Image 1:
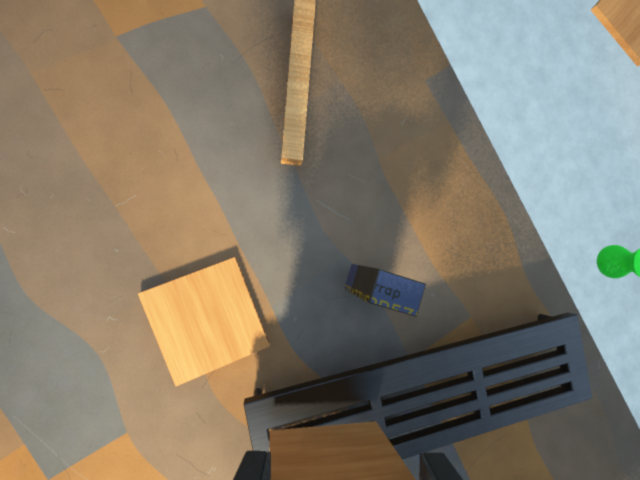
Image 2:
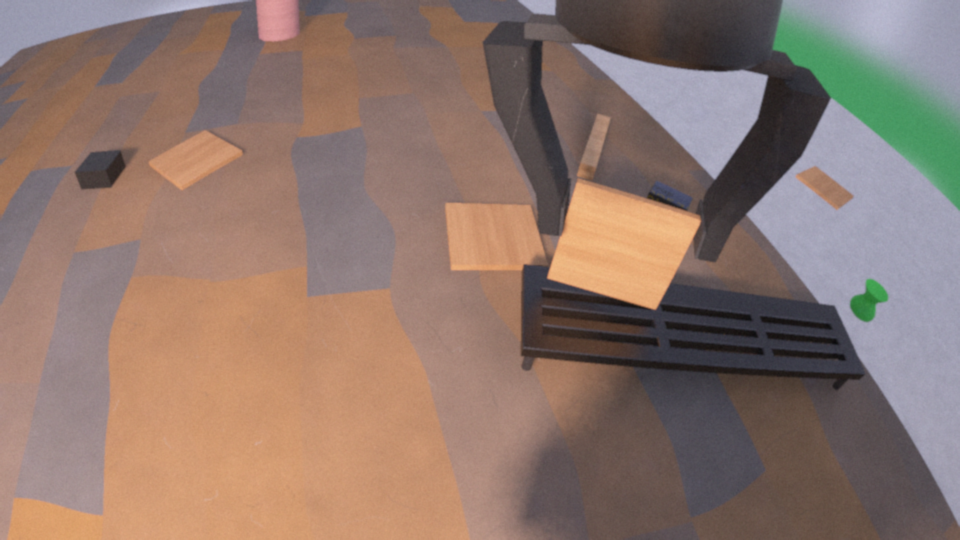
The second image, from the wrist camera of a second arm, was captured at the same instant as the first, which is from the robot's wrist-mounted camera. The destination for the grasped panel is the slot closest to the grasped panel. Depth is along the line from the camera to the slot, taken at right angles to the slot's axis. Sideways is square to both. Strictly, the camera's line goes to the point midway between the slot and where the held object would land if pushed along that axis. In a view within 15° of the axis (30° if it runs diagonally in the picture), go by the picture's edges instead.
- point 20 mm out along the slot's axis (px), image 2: (610, 270)
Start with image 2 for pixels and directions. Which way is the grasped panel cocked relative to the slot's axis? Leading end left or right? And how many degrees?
0°
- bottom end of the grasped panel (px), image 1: (324, 429)
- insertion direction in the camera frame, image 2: [-0.11, 0.71, 0.70]
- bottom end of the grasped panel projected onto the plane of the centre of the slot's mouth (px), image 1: (321, 421)
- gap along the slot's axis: 6.8 mm
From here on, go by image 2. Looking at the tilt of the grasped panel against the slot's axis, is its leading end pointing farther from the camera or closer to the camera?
closer
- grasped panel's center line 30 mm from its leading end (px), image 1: (338, 470)
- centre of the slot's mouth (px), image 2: (598, 299)
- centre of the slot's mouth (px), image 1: (321, 419)
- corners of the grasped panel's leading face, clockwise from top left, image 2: (548, 273), (655, 304), (655, 309), (547, 278)
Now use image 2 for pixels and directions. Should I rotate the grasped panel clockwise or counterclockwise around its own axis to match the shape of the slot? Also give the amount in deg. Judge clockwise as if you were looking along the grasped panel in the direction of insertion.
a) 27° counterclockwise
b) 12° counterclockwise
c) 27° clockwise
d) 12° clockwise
b
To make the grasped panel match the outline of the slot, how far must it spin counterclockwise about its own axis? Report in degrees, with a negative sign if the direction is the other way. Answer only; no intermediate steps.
12
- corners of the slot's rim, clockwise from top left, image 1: (267, 430), (370, 400), (372, 409), (269, 439)
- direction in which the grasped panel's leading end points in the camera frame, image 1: [-0.17, 0.05, 0.98]
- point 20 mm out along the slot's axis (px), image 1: (328, 443)
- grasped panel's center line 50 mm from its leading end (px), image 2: (637, 206)
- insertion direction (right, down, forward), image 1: [-0.15, 0.01, 0.99]
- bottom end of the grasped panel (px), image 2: (602, 291)
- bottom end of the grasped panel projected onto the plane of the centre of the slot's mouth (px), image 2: (598, 301)
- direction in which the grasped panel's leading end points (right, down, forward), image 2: [-0.14, 0.72, 0.68]
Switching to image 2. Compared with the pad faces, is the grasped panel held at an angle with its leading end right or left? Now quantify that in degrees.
left, 9°
